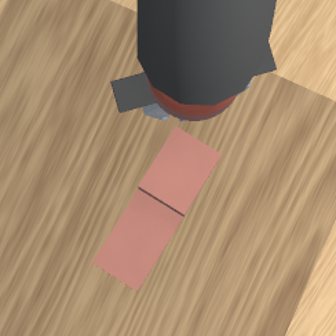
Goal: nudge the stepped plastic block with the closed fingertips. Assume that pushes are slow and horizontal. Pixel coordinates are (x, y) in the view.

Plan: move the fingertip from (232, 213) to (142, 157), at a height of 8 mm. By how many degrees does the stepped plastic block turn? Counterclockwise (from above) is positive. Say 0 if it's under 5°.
50
